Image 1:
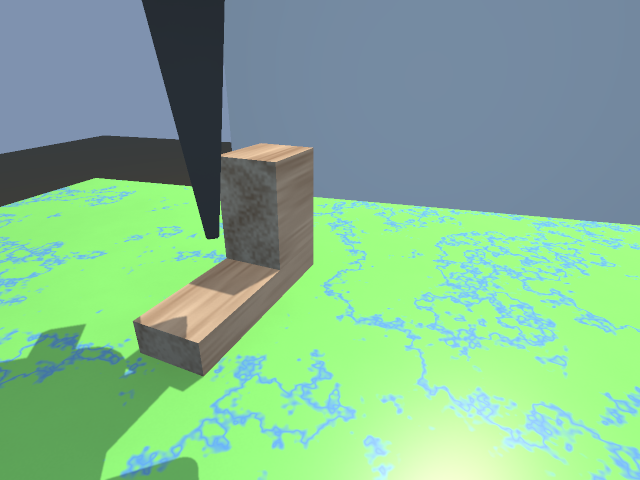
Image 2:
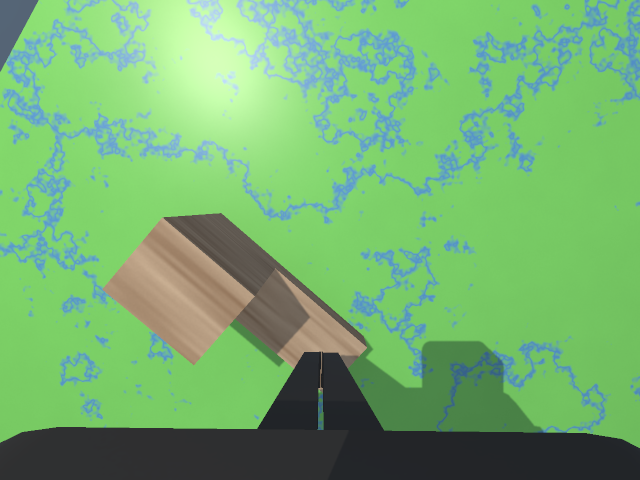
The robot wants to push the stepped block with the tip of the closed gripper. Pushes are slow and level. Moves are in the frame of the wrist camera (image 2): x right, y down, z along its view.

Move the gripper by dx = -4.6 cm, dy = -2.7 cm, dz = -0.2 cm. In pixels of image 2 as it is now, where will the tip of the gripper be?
[203, 288]

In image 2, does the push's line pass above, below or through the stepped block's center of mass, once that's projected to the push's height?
Through it

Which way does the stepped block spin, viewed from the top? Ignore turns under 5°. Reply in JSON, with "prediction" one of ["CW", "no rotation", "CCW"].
{"prediction": "no rotation"}
